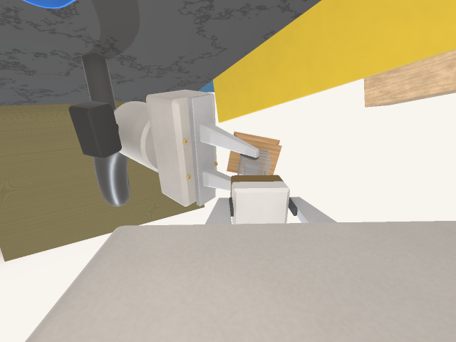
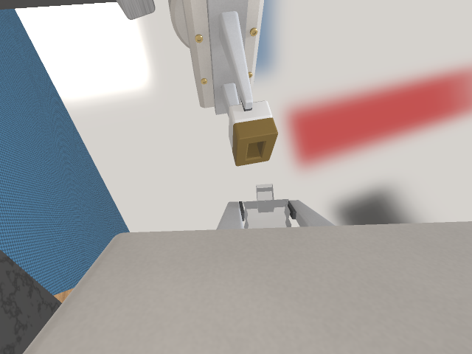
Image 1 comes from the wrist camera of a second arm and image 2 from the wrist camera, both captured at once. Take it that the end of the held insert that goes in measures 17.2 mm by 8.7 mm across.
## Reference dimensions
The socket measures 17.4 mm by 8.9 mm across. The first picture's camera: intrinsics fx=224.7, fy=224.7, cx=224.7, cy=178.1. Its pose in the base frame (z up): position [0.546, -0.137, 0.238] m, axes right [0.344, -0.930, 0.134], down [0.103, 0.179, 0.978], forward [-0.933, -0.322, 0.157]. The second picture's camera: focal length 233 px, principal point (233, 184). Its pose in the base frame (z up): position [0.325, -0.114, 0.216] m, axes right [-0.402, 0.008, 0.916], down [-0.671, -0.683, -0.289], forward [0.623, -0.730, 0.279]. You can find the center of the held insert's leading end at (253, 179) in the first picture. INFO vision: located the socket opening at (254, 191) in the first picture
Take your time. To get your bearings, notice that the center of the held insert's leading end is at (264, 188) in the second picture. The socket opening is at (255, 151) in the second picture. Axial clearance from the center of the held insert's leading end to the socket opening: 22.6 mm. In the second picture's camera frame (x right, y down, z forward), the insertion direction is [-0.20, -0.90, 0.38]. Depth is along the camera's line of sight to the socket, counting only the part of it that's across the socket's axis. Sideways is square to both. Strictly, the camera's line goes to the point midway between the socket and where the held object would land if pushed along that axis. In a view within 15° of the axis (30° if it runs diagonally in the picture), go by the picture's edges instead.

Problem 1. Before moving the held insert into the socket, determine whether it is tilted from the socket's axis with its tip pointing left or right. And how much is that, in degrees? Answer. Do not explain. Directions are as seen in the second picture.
right, 11°
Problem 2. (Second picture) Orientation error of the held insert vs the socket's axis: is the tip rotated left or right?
right
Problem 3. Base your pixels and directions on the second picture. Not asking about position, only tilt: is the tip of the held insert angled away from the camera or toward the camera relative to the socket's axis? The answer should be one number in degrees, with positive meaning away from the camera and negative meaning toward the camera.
-5
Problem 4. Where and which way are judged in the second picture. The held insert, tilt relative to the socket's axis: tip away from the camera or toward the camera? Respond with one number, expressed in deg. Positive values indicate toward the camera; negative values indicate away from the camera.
5
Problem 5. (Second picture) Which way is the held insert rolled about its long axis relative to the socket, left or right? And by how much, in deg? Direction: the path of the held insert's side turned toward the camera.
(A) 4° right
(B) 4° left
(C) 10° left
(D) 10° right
C
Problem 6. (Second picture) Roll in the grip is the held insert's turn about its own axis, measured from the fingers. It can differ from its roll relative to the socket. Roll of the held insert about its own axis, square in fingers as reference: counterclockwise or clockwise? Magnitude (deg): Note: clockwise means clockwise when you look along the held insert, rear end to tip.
counterclockwise, 10°
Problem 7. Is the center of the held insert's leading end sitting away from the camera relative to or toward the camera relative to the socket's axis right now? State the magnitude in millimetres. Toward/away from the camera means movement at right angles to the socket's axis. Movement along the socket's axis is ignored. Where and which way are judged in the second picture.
away, 2.5 mm
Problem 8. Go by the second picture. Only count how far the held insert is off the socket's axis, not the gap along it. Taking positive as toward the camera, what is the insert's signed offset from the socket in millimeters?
-2.5 mm
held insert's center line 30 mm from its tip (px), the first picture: (253, 162)
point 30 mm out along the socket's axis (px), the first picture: (248, 176)
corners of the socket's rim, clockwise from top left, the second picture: (249, 144), (264, 141), (260, 157), (246, 159)
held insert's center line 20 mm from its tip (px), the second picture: (267, 224)
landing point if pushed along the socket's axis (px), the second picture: (254, 153)
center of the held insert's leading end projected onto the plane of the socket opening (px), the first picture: (258, 191)
